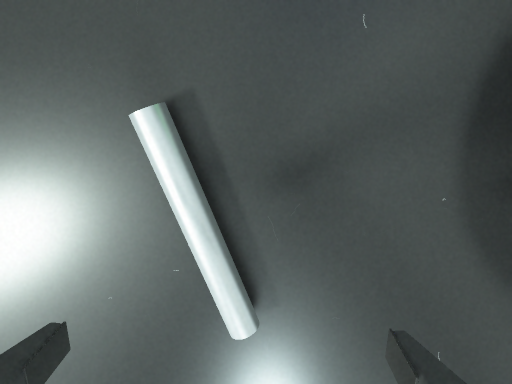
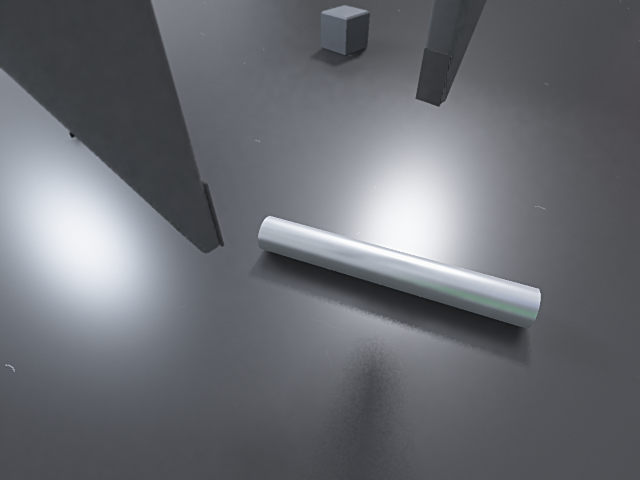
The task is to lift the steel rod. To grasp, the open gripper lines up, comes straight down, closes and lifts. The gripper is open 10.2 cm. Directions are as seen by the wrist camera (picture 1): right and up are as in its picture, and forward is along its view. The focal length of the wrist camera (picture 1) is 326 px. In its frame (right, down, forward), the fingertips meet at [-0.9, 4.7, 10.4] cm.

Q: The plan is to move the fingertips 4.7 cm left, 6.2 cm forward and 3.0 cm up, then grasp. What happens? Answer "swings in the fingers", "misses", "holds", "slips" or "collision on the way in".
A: holds

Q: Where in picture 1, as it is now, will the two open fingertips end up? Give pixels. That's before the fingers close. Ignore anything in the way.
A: [46, 223] and [245, 227]

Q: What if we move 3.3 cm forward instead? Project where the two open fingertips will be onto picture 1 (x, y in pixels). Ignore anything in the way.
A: [113, 300] and [354, 306]

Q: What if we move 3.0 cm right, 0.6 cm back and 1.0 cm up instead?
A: [154, 309] and [493, 317]
